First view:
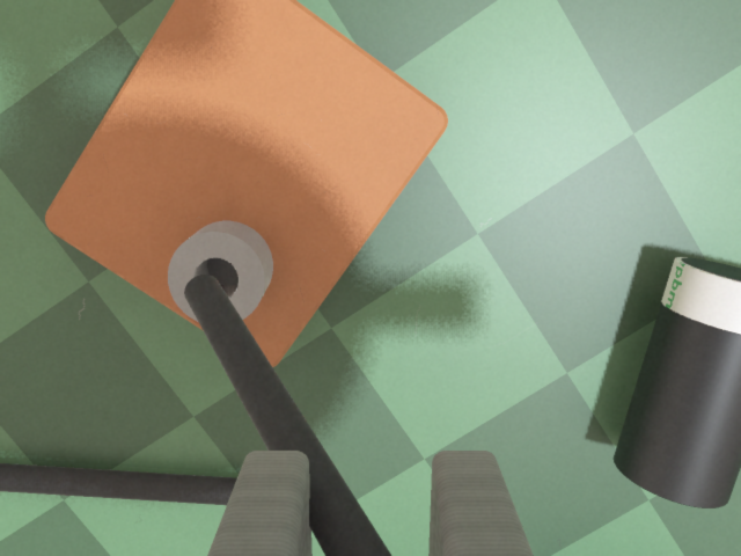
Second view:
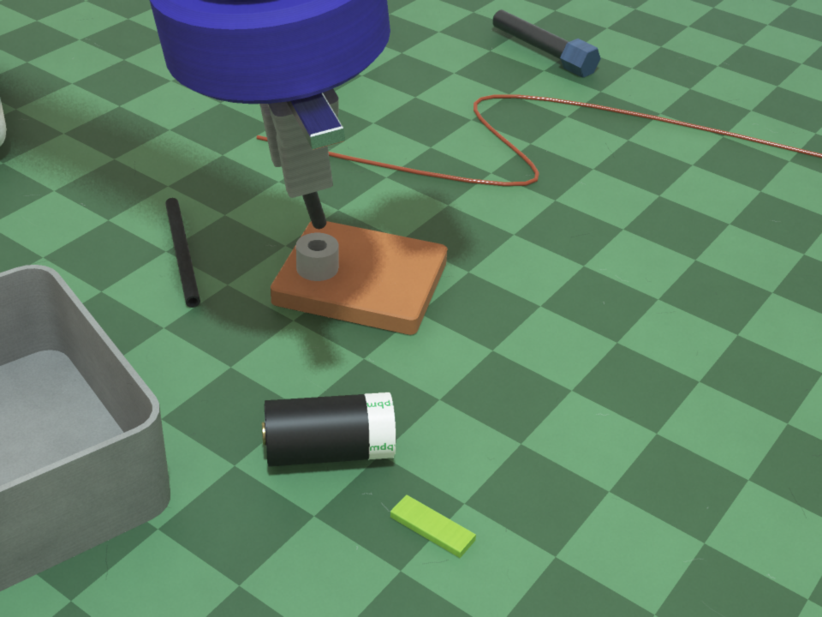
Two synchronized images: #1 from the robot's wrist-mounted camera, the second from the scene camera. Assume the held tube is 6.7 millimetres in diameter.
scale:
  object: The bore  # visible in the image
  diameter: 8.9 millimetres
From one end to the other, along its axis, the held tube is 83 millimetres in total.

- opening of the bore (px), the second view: [317, 245]
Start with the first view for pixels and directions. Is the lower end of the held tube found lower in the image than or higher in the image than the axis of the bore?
higher
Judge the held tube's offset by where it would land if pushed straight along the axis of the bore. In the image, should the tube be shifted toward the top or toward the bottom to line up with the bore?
Toward the bottom
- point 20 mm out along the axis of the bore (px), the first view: [193, 306]
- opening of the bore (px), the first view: [216, 279]
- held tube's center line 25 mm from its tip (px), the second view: [311, 199]
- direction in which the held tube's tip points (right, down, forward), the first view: [-0.45, -0.46, 0.76]
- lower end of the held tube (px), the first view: [202, 290]
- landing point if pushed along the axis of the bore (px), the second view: [319, 244]
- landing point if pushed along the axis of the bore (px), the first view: [215, 274]
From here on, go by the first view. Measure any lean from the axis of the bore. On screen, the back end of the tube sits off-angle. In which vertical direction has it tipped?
Down
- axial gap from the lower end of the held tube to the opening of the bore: 12.5 mm
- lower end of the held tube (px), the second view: [319, 222]
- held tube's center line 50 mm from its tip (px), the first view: [305, 466]
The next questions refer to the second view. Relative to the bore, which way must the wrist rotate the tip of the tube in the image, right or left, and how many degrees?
Left, 8 degrees
